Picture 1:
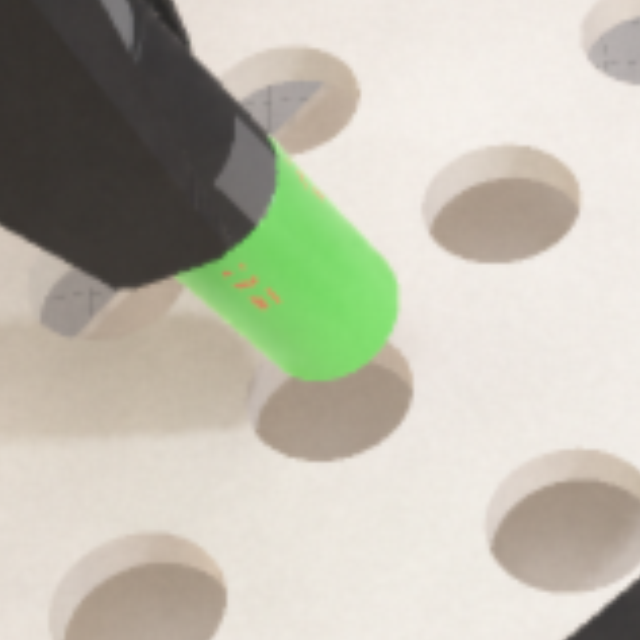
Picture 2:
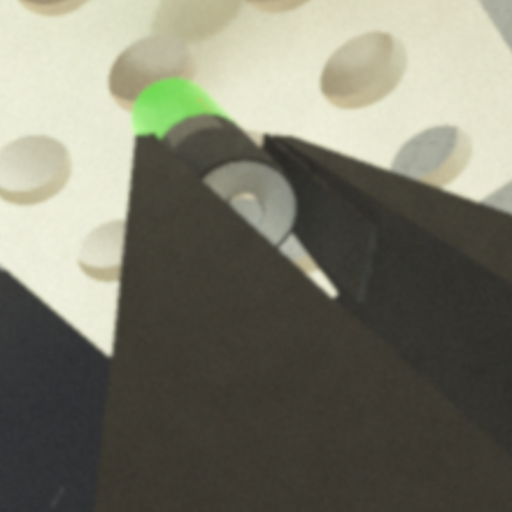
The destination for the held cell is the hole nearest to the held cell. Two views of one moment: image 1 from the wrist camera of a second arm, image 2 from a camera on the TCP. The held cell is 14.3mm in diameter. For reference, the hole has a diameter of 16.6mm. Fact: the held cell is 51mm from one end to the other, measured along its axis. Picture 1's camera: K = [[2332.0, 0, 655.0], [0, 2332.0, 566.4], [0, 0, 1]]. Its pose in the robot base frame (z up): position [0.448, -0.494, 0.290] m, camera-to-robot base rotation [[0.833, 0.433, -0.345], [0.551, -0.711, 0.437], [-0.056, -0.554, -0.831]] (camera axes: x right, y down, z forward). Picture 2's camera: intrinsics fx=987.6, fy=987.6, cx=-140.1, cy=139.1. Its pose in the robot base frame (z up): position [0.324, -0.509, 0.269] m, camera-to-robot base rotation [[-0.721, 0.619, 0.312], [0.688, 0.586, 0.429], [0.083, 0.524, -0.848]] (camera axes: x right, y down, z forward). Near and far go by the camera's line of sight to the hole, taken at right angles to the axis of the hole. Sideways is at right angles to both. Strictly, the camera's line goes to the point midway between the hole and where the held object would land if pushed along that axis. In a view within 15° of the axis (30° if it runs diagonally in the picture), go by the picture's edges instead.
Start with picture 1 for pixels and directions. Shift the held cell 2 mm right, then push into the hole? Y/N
No. That move goes the wrong way. Tilt the held cell's rear end 17° right and 11° away from the camera, pivoting on its tip. Shift the held cell 2 mm left. Then push it straight in.
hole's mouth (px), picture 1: (329, 393)
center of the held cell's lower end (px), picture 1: (330, 311)
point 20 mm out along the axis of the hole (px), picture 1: (291, 257)
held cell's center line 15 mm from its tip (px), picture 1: (260, 244)
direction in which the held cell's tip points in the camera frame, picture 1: [0.28, 0.29, 0.91]
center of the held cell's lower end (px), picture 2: (172, 117)
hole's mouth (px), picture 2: (152, 75)
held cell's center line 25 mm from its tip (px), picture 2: (201, 156)
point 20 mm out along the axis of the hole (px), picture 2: (191, 131)
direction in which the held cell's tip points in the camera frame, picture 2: [0.13, -0.26, 0.96]
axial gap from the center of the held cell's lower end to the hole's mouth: 12 mm
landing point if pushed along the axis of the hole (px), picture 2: (150, 85)
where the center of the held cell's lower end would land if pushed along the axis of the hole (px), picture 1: (351, 388)
